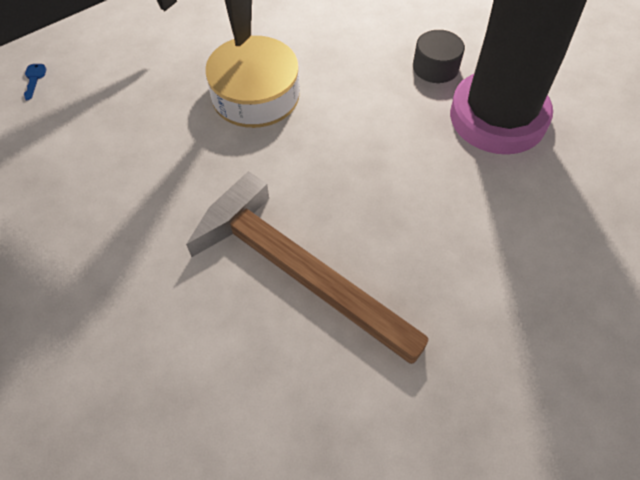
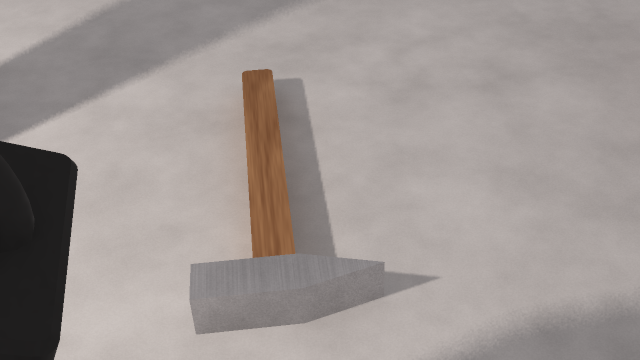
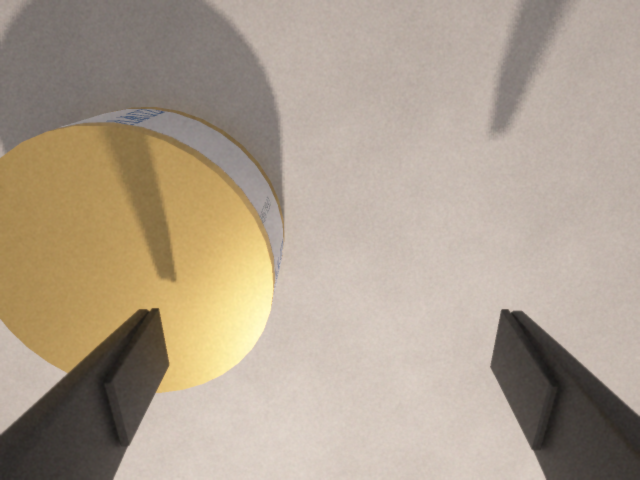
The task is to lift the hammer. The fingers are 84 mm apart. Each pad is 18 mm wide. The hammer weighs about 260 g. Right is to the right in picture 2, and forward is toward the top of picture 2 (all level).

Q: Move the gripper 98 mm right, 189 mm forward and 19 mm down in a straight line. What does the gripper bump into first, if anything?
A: Nothing
